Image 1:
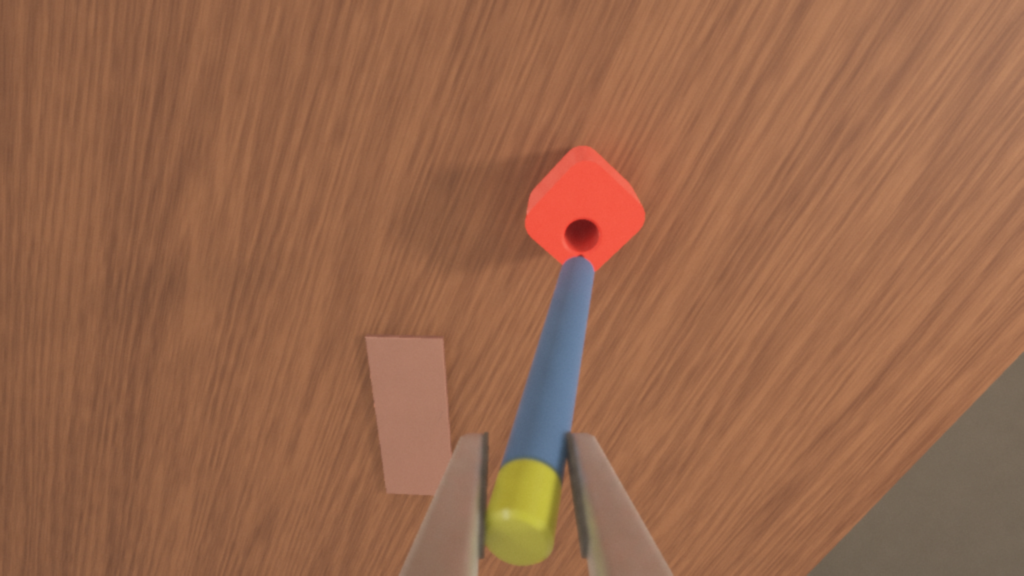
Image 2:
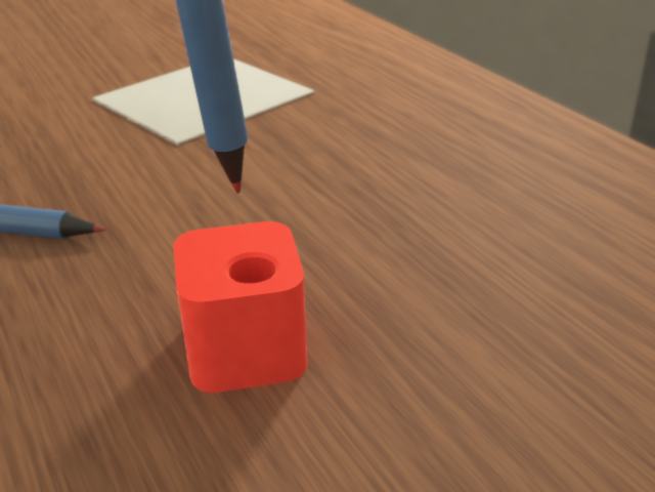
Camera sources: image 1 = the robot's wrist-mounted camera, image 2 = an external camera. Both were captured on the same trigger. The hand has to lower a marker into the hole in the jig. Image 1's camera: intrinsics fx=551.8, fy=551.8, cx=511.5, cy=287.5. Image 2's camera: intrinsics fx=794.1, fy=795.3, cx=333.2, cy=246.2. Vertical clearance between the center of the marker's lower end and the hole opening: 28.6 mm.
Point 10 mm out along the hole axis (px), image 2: (249, 242)
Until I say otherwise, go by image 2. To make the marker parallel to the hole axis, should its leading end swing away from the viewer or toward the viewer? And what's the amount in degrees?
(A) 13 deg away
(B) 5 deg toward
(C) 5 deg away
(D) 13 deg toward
B
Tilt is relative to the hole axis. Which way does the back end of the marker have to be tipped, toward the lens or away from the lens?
Away from the lens
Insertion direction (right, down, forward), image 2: [0.01, 0.84, 0.55]
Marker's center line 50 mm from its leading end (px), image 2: (207, 42)
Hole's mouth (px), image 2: (251, 267)
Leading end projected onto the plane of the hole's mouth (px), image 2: (245, 267)
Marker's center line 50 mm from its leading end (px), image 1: (569, 307)
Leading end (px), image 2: (238, 192)
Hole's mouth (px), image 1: (581, 236)
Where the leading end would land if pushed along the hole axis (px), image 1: (578, 233)
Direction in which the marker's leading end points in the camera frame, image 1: [0.19, -0.39, 0.90]
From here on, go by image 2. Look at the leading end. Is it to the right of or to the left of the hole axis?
Left
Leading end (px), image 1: (581, 255)
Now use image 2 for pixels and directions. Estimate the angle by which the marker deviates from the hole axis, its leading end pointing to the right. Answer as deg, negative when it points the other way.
5
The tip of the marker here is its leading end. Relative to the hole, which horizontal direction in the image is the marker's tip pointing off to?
Right
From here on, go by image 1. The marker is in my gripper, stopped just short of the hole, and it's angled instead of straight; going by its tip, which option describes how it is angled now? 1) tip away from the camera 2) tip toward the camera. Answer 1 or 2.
1
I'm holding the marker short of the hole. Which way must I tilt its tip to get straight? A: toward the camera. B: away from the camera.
A
